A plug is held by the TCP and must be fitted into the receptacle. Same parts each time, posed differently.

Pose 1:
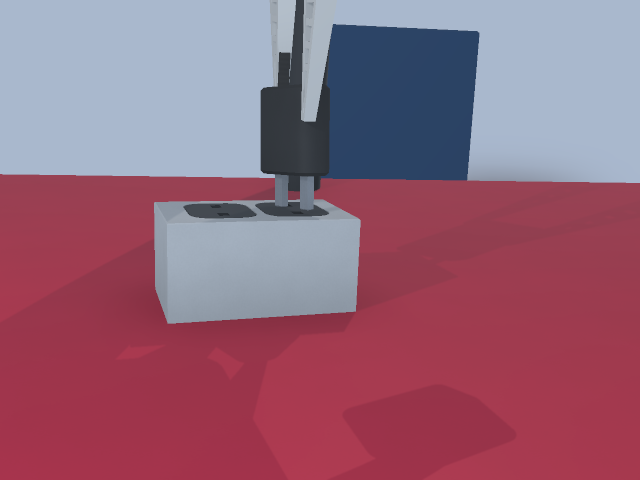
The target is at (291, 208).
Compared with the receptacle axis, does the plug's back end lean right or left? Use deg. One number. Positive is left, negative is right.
+2

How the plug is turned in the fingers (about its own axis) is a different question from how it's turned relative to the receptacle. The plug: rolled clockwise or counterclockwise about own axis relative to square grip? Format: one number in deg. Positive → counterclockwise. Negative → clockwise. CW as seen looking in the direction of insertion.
+20

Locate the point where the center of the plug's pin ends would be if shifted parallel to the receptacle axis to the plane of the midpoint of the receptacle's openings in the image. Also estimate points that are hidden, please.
(293, 210)

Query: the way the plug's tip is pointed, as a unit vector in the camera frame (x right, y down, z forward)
[-0.01, 0.99, 0.15]

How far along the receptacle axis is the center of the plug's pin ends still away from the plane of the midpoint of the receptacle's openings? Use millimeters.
1.3 mm

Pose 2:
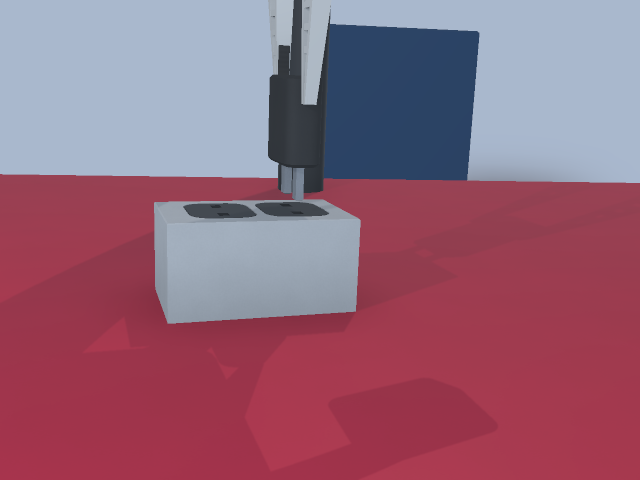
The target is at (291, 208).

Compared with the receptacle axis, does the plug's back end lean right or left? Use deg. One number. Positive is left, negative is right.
0

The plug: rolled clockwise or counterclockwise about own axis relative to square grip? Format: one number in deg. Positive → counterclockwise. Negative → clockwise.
0

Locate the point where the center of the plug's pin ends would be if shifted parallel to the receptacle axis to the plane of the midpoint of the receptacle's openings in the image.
(291, 208)

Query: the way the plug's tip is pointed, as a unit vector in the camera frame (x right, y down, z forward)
[-0.04, 0.97, 0.23]

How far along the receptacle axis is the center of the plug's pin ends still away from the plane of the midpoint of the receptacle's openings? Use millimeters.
6.7 mm

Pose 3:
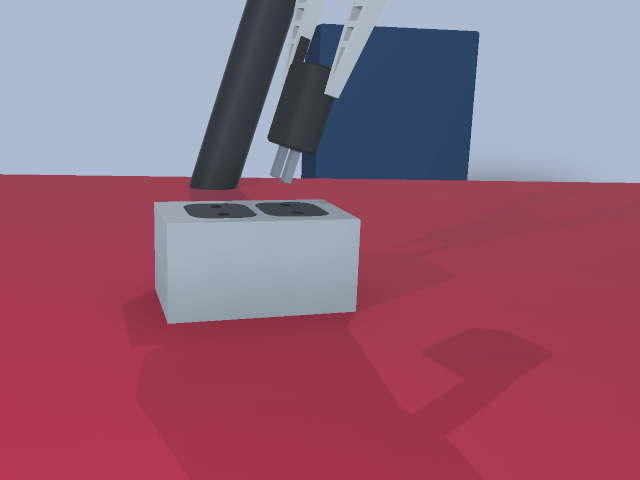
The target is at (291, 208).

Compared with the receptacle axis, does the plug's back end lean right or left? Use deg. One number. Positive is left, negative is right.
-16

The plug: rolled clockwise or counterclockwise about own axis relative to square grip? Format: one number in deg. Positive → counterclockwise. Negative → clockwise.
-10

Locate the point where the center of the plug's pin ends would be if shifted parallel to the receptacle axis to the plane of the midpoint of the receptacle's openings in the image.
(278, 205)

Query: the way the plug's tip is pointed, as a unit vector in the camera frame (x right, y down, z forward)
[-0.31, 0.94, 0.13]

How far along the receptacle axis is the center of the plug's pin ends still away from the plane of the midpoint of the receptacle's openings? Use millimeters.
13.9 mm

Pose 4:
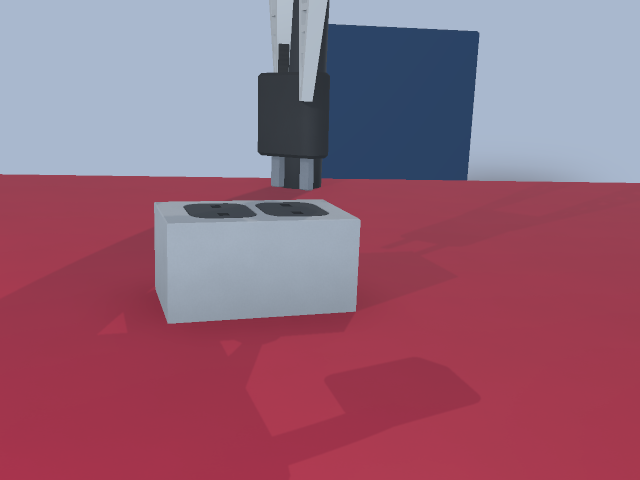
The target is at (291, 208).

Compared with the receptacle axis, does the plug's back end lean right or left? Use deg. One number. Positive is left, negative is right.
+1

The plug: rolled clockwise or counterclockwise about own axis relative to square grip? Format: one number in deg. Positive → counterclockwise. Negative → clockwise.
+30

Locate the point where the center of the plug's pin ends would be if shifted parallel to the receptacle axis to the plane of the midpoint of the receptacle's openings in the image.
(291, 202)

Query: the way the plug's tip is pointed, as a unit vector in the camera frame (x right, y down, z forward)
[-0.02, 0.98, 0.18]

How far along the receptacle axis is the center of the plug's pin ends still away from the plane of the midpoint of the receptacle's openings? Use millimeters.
7.9 mm

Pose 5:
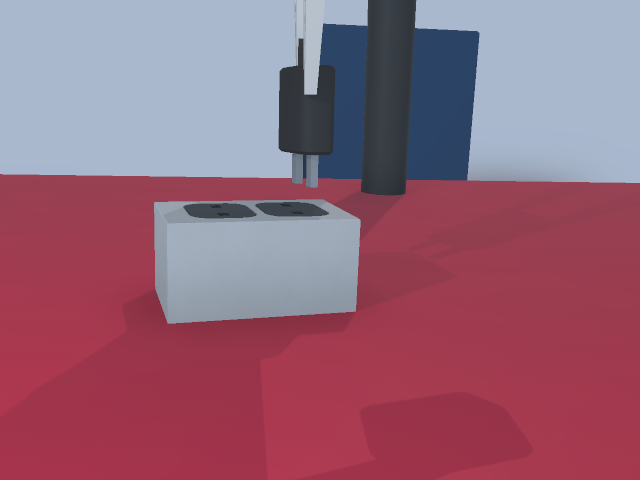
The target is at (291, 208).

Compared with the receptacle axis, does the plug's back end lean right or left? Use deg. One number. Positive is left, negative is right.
+1

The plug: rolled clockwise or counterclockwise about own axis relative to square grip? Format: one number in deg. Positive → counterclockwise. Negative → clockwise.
+16

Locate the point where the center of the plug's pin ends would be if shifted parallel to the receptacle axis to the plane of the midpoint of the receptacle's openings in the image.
(303, 206)

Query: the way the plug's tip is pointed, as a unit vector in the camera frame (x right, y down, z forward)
[-0.02, 0.98, 0.18]

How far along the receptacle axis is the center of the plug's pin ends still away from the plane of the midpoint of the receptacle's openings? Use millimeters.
11.2 mm

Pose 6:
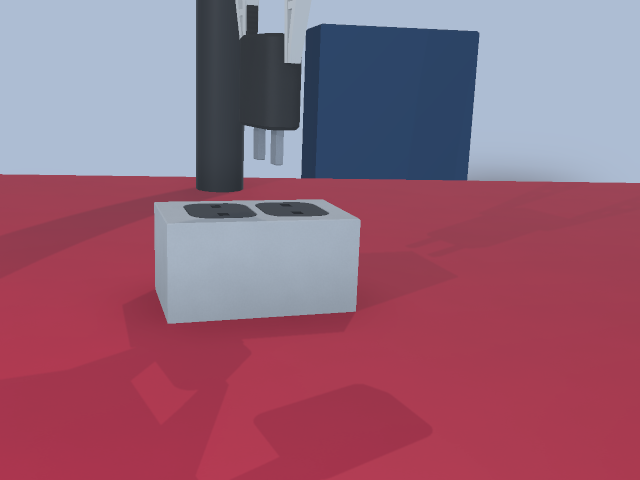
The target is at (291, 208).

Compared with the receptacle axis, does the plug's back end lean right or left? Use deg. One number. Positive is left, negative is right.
0

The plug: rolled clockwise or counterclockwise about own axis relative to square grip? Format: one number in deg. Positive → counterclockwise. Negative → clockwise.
-1

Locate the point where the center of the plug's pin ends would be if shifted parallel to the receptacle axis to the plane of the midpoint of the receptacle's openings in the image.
(266, 211)

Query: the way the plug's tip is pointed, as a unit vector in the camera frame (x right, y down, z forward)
[-0.04, 0.97, 0.23]

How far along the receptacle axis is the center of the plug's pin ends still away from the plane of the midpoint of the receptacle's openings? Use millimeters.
25.2 mm

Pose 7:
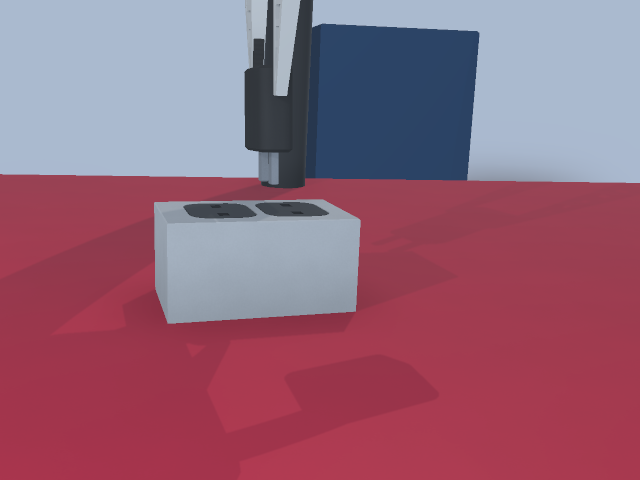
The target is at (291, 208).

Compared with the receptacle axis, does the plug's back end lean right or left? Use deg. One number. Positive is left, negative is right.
+2

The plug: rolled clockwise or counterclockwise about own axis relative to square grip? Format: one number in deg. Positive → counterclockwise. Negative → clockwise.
0

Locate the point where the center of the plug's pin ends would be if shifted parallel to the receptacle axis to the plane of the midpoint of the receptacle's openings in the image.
(268, 201)

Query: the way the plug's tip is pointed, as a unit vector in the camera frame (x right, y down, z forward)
[0.00, 0.98, 0.17]

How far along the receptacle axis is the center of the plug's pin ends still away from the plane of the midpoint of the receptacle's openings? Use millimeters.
10.3 mm
